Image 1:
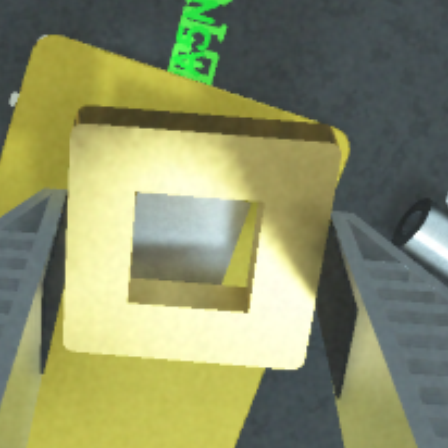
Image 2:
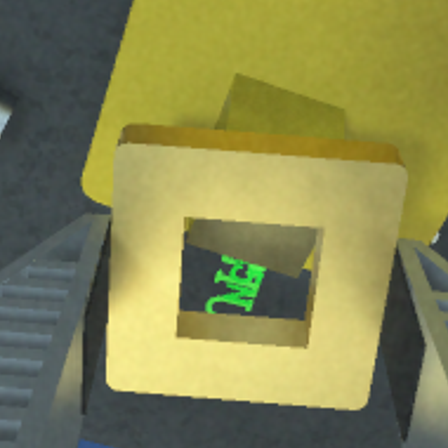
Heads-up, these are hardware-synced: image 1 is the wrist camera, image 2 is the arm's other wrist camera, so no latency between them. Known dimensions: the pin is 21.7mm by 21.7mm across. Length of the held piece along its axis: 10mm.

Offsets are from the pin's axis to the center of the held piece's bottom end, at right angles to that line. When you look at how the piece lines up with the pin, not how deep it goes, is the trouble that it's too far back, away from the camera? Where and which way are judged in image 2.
Yes
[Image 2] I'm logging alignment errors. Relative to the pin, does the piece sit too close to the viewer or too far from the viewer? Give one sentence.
It sits too far from the viewer.
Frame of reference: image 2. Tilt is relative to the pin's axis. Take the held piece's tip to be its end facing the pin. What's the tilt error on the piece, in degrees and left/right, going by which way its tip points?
3.3° left
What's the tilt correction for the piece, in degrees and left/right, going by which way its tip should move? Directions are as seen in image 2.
3.3° right
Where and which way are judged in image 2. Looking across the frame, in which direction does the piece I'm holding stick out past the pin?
To the left.
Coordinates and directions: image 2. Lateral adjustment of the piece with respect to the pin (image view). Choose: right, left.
Right
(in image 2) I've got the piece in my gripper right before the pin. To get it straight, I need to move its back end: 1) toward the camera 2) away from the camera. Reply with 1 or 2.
2
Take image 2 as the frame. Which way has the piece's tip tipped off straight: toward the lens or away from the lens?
Away from the lens, by 13.1°.
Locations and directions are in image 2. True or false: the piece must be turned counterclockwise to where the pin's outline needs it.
False
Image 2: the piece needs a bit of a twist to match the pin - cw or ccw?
cw
